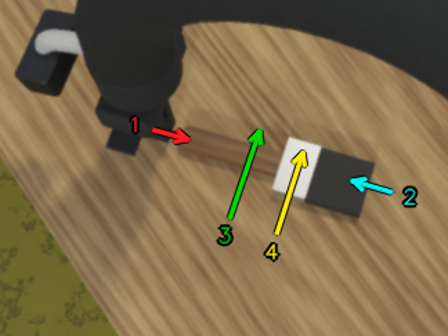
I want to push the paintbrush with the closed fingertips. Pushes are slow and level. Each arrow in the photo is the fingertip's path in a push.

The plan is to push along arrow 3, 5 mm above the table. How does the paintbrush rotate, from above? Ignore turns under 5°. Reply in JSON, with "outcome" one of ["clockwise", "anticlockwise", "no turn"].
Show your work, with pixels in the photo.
The push goes from (230, 217) to (259, 131).
In the photo, it goes mostly up.
The center of mass is at (289, 167).
The push's line passes left of the center of mass.
Pushing up, left of the center of mass, turns it clockwise.
Answer: {"outcome": "clockwise"}
